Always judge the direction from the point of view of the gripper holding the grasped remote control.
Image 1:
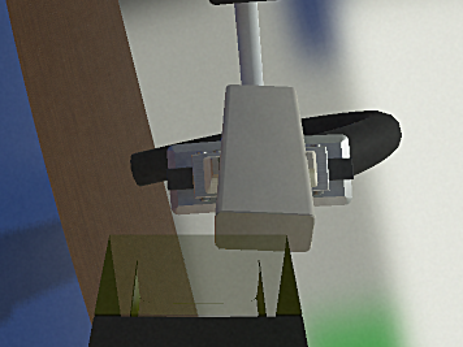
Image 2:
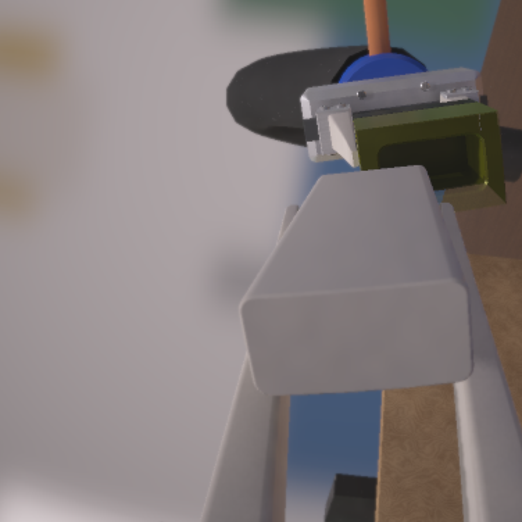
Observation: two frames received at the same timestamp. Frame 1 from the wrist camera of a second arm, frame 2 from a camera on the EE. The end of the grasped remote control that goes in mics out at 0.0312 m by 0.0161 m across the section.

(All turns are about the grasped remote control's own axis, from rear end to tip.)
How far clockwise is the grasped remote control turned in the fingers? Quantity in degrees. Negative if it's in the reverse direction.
-6

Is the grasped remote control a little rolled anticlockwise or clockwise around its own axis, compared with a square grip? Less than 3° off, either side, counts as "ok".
anticlockwise
